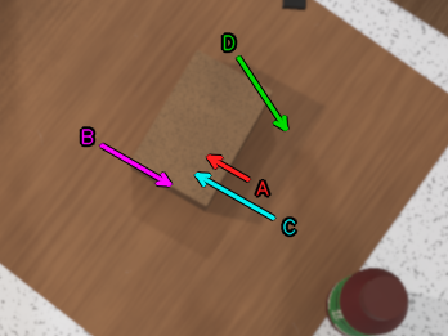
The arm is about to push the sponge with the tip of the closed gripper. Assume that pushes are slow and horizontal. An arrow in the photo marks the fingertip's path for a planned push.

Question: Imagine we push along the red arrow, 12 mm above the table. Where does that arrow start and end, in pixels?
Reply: From (248, 179) to (209, 157)

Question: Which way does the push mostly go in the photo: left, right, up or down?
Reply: left

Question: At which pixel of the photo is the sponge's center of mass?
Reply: (201, 130)

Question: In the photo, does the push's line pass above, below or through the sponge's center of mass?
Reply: Below it

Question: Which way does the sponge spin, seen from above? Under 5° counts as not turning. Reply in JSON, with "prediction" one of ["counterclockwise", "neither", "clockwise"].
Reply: {"prediction": "clockwise"}
